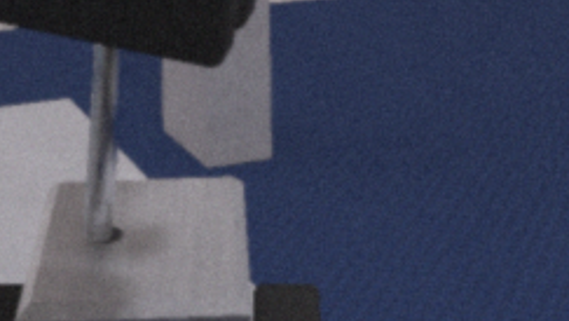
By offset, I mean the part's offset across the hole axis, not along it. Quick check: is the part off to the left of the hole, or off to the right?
It's off to the left.

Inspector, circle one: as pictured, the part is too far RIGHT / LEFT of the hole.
Left

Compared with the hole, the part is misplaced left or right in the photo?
Left

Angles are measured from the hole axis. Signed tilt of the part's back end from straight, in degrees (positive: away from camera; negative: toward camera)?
-7°

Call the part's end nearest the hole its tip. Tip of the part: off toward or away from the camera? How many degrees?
Away, 7°

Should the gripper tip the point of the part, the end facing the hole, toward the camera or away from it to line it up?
Toward the camera

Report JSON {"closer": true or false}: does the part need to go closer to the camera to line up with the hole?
{"closer": false}

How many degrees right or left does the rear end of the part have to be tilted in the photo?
5° left.
